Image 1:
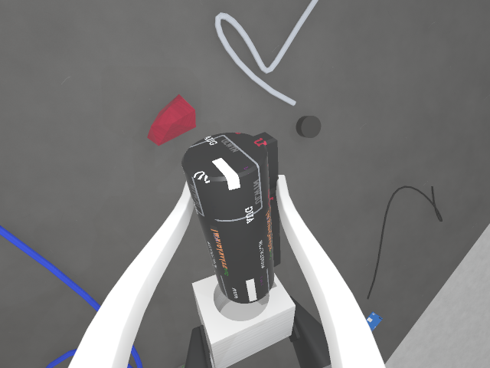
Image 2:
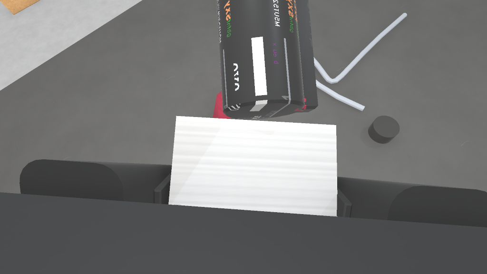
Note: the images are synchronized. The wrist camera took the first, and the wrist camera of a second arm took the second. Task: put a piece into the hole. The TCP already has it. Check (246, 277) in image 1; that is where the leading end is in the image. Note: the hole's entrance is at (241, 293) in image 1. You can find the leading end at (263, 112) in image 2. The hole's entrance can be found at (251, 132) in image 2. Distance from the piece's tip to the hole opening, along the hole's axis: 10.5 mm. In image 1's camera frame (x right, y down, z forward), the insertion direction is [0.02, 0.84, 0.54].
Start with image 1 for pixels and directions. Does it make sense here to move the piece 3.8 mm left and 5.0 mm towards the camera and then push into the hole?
Not yet. Swing the piece's tail end 5° right and 6° away from the camera, pivoting on its leading end. Turn it 6° clockwise, as seen from its tail end. Then make that move, and slide it straight in.
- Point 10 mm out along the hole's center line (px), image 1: (240, 284)
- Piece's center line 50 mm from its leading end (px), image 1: (237, 226)
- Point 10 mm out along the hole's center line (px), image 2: (252, 110)
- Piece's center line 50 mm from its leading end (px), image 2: (255, 7)
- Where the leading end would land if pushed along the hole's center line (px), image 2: (262, 134)
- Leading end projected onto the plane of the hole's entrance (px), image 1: (246, 287)

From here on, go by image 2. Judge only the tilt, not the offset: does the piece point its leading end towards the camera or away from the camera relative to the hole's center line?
Away

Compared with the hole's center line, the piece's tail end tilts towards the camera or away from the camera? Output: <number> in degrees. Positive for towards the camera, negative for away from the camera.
5
